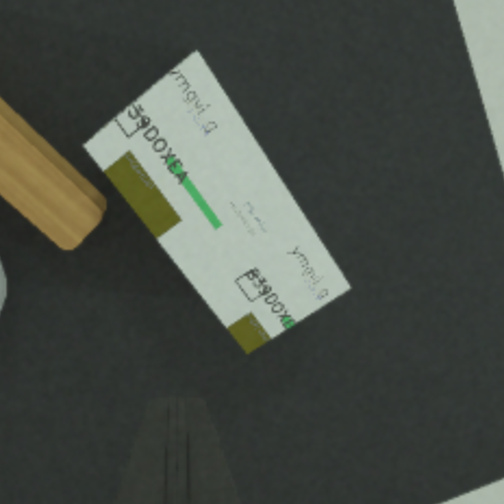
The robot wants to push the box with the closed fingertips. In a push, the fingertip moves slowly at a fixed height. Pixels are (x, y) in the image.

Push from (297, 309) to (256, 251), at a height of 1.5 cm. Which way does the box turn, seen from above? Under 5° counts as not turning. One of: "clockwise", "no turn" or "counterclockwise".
no turn

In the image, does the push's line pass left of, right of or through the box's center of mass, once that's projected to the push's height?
Through it

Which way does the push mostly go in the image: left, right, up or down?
up
